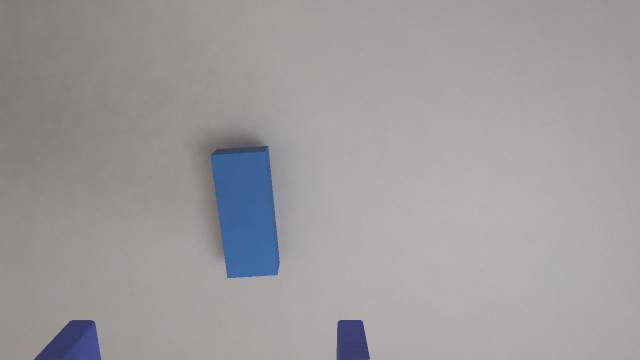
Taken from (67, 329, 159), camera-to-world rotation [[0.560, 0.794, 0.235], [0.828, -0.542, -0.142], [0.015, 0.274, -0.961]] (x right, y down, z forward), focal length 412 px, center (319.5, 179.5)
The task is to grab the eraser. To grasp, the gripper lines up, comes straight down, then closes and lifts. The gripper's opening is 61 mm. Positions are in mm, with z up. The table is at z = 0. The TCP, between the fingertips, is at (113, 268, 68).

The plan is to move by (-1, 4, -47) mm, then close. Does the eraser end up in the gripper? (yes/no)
no

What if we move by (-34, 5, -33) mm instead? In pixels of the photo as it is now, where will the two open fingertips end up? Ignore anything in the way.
(89, 195) and (284, 196)

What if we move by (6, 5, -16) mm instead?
(152, 320) and (357, 320)

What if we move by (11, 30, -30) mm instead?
(239, 266) and (425, 266)

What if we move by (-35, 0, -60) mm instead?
(116, 179) and (277, 180)

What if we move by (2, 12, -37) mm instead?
(184, 263) and (362, 264)
